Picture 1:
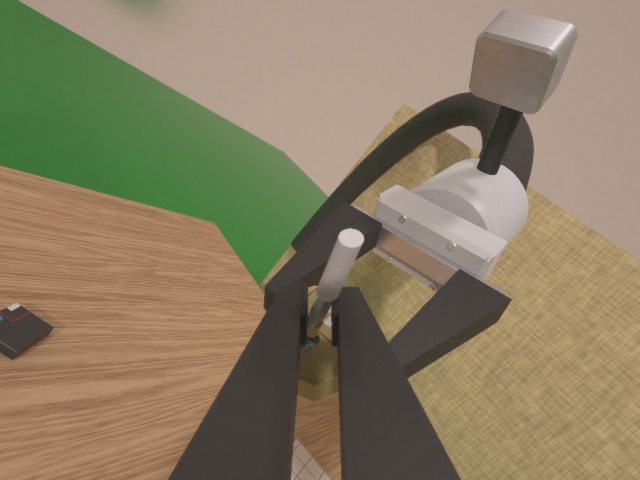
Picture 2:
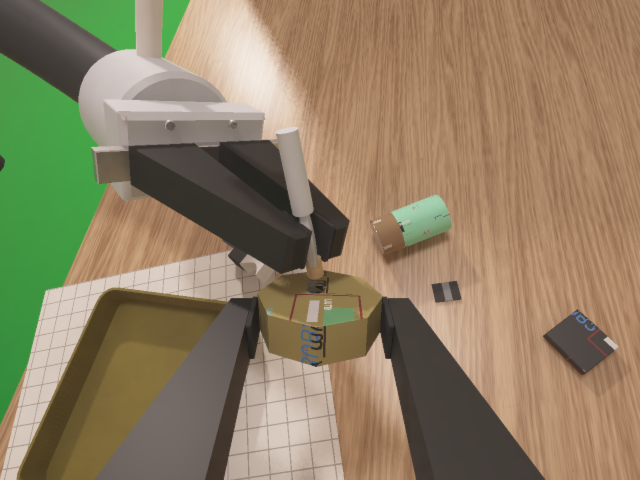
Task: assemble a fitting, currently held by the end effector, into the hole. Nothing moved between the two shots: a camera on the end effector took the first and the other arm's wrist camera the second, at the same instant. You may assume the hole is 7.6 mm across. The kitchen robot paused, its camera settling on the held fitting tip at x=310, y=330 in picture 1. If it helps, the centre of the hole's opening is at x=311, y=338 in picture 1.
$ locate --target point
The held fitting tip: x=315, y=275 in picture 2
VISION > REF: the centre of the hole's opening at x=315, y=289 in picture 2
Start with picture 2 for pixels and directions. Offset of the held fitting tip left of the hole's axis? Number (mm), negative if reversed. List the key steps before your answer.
Leading end at x=315, y=275, hole at x=315, y=289
Gap along the axis ≈ 6.3 mm
Pushed straight in, it lands at x=315, y=289
Its miss has a component of 0.0 px right
Scale that way ≈ 2.44 px/mm
Offset = 0.0 / 2.44 = 0.0 mm
Answer: 0.0
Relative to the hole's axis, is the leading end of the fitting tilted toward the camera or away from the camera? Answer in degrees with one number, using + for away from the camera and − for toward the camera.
9
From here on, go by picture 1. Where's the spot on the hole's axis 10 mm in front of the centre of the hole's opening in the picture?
x=310, y=325
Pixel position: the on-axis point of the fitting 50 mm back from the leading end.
x=344, y=254
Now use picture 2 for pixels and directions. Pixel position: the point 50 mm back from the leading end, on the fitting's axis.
x=291, y=154
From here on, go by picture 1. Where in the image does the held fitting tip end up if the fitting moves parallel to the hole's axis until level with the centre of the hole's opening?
x=310, y=338
